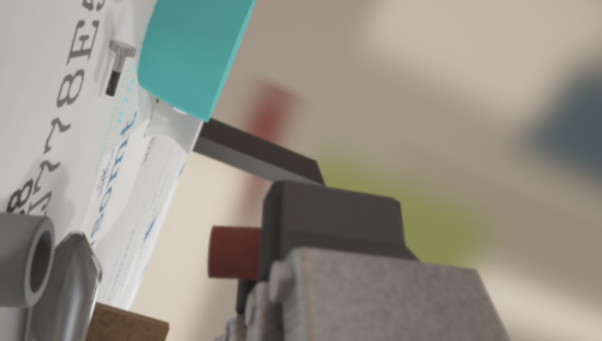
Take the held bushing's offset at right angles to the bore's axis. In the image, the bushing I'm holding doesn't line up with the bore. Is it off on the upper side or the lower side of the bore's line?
upper
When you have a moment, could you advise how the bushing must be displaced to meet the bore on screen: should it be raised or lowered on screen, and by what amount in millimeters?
Lowered, 4 mm
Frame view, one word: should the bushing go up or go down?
down
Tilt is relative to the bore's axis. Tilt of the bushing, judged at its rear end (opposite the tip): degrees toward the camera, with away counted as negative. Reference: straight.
12°
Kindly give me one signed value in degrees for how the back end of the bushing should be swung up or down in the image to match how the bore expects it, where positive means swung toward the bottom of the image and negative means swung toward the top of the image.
+2°
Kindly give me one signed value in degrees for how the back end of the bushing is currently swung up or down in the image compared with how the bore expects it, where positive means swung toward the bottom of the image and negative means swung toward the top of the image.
-2°
